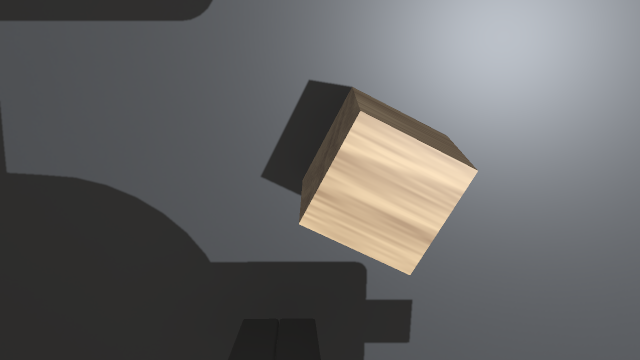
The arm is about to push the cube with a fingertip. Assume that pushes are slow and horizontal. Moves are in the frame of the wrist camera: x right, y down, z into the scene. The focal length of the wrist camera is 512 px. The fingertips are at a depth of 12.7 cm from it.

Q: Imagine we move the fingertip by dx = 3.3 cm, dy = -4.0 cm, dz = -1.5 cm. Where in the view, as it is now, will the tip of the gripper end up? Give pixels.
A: (422, 190)

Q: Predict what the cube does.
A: It slides, and turns counterclockwise by about 25° (seen from above).
